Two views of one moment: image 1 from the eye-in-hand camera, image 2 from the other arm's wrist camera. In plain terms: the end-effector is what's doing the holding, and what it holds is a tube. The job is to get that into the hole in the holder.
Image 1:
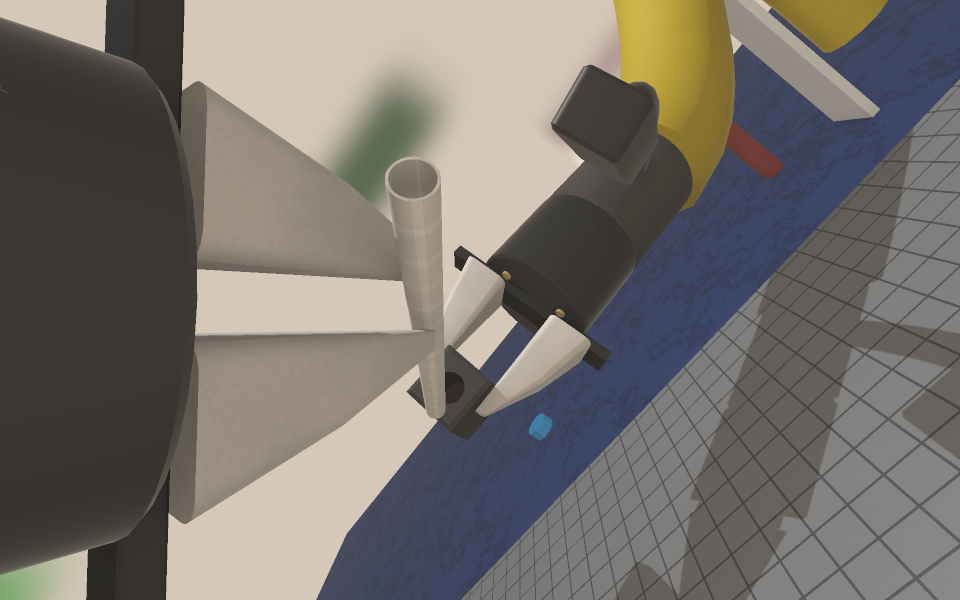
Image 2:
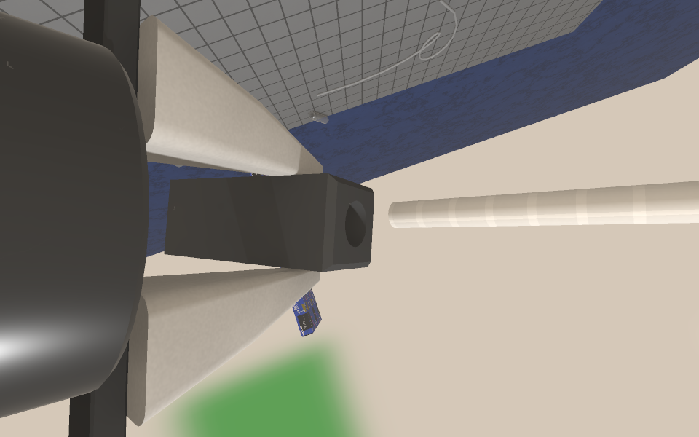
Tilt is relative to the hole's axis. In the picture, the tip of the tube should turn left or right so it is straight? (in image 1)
right

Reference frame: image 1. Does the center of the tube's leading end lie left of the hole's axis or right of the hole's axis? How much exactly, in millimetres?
Left, 4.1 mm

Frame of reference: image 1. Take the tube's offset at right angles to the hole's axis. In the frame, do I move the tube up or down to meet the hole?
up

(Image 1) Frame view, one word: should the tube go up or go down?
up

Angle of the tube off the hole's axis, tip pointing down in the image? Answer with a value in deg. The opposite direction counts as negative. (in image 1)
7
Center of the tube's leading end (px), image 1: [435, 408]
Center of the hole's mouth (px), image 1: [448, 387]
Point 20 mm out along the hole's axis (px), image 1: [441, 380]
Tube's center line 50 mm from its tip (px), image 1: [432, 375]
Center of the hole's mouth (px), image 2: [356, 223]
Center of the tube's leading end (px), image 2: [395, 215]
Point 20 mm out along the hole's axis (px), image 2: [418, 226]
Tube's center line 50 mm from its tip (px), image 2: [574, 207]
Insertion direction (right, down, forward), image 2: [-0.88, -0.02, 0.47]
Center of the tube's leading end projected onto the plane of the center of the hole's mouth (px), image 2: [371, 214]
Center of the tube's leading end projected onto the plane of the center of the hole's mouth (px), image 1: [439, 411]
